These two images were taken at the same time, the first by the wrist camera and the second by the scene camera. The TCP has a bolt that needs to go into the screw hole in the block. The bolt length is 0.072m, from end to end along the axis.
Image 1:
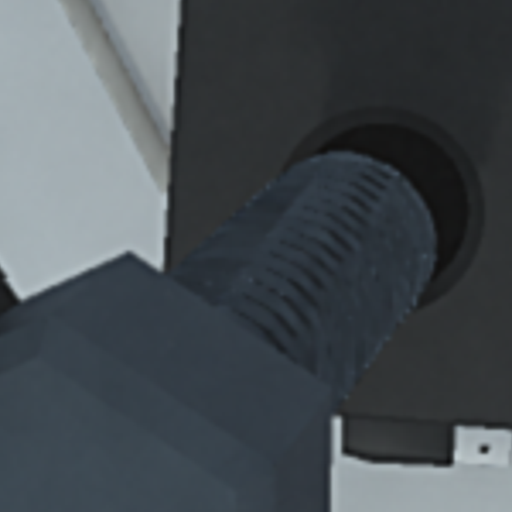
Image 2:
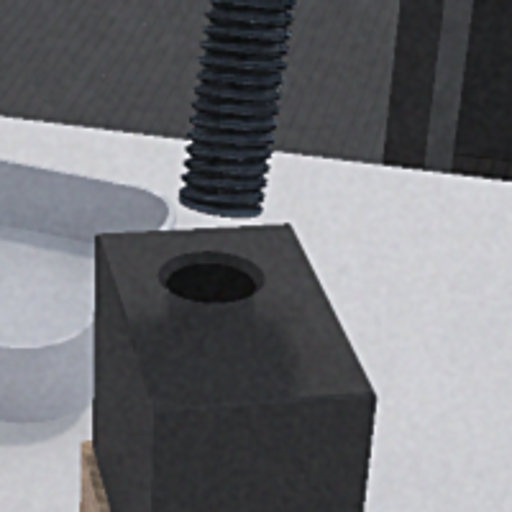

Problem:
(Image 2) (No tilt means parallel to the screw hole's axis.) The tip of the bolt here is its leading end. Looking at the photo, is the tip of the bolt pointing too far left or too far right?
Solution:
It's pointing too far left.

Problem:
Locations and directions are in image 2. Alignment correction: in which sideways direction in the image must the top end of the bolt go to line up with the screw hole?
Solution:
Left

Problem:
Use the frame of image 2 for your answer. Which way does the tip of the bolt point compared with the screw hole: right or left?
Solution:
Left

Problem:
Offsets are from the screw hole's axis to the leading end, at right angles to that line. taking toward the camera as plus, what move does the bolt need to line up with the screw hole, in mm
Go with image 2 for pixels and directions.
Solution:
+1.6 mm

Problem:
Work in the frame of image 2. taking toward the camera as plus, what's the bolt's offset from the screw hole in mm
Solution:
-1.6 mm

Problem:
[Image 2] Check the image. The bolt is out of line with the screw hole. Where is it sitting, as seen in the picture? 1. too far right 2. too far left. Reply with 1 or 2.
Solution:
1

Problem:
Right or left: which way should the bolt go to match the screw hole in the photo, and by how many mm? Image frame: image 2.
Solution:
Left, 1.0 mm

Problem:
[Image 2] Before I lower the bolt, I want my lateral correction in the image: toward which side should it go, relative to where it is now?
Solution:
The left.

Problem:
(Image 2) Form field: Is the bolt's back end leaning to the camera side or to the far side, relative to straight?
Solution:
The back end leans 14.2° to the far side.

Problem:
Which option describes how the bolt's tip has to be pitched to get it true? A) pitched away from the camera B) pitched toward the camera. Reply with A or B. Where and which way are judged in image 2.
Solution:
A
